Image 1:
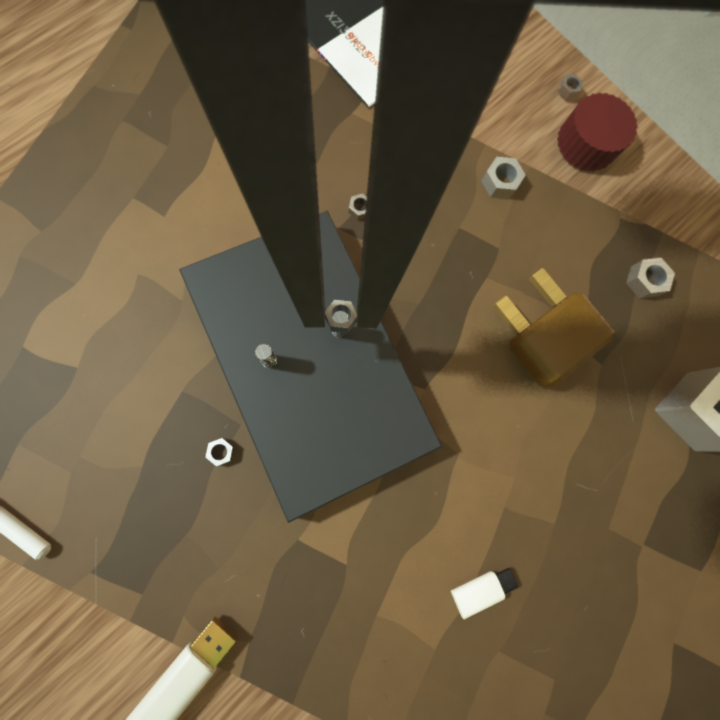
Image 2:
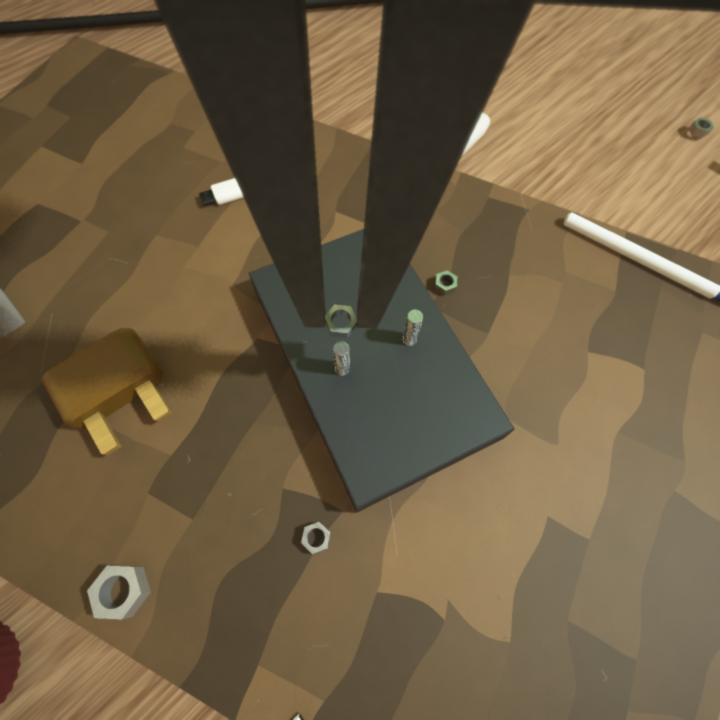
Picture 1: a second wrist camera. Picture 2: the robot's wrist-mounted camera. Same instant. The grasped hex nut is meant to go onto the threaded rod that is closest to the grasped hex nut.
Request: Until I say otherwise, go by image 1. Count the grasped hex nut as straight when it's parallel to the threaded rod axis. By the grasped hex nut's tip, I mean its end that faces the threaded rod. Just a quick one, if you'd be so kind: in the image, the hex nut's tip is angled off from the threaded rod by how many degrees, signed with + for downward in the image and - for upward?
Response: +7°

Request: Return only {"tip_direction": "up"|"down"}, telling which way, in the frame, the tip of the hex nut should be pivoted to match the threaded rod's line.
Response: {"tip_direction": "up"}

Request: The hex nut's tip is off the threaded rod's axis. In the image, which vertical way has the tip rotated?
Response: Down

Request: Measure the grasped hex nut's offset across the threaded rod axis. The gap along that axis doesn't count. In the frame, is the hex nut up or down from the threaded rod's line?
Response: It's down from the line in the frame.
